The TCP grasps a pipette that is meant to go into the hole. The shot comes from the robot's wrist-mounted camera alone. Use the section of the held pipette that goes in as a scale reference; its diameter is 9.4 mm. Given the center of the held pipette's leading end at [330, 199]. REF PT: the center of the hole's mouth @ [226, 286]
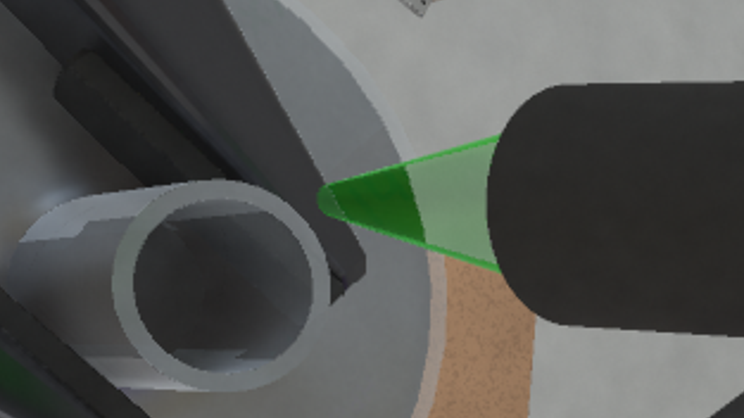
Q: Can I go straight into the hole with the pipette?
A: Not yet. Tilt the pipette's back end 4.6° up in the image and 13.6° toward the camera, pivoting on its tip. Shift the pipette 5 mm down in the image and 2 mm away from the camera. Then guide it straight in.
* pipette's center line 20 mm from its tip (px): [592, 206]
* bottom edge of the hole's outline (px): [237, 372]
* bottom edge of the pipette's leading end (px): [331, 215]
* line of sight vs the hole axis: 23.3°
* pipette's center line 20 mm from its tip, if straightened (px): [518, 179]
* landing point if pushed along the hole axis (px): [189, 215]
